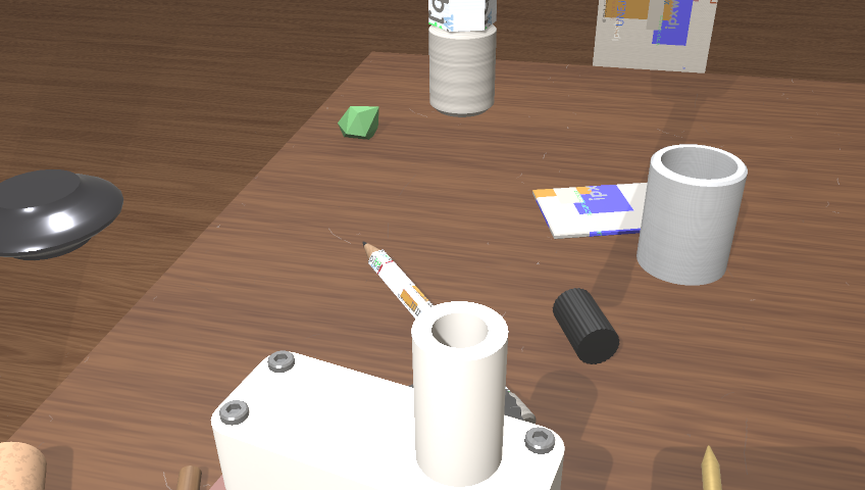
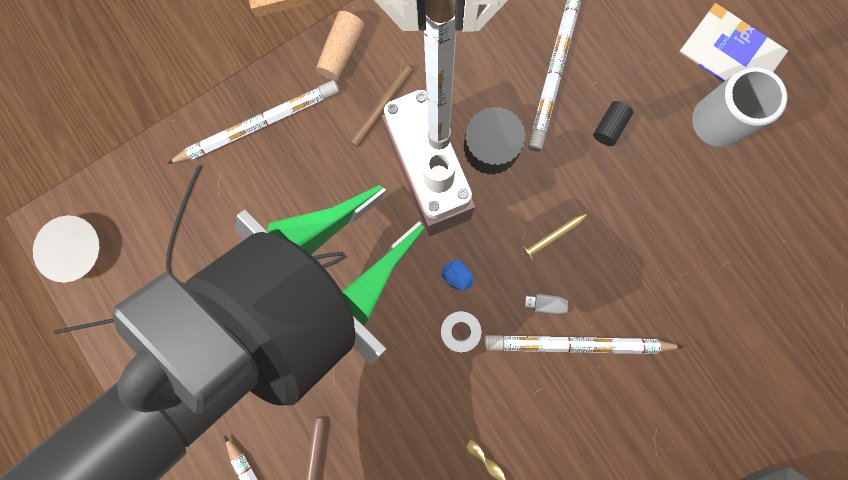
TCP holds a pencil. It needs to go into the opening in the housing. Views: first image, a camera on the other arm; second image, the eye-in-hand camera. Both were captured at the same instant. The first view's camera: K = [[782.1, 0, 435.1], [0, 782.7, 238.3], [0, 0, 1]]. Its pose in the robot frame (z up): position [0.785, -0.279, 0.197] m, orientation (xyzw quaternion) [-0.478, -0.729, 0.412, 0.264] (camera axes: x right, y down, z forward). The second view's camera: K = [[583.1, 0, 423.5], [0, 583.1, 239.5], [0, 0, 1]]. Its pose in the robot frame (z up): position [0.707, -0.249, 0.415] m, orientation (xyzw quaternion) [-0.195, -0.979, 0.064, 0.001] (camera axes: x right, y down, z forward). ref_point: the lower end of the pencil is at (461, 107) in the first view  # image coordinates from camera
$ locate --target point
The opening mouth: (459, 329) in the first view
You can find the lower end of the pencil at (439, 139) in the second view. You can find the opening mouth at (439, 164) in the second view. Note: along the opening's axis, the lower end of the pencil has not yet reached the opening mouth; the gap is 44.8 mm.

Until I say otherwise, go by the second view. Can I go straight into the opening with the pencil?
Yes. It's lined up and straight, so slide it straight in.
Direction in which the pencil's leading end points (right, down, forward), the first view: [0.01, 0.85, 0.52]
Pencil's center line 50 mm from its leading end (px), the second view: (439, 101)
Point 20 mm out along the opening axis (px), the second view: (439, 154)
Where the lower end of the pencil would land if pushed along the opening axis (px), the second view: (439, 164)
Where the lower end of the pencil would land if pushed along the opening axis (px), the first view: (459, 329)
